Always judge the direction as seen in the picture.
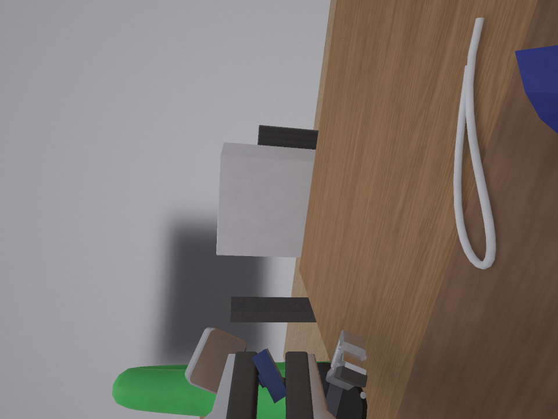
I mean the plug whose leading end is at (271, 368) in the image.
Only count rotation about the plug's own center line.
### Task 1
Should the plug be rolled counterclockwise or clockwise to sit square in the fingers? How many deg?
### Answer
30° clockwise
